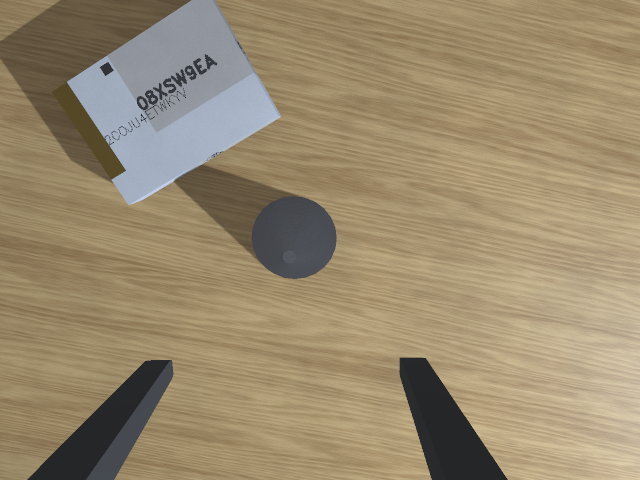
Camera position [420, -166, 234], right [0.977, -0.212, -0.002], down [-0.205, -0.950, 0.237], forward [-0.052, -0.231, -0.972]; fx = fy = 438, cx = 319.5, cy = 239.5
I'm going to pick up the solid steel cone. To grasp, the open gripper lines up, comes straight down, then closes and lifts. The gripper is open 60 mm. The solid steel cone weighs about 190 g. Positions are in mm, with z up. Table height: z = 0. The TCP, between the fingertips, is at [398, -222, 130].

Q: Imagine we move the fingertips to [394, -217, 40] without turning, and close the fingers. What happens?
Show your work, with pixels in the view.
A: Open fingertips: [225, 257] and [355, 256]
Their height above the table: 40 mm
Way in: clear.
Between the pads: nothing. They close 2 mm short of it.
Answer: The fingers miss it, and close on air.

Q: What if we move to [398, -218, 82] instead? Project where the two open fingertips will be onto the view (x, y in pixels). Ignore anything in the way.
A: [212, 290] and [375, 288]

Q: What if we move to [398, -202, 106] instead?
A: [178, 268] and [374, 266]
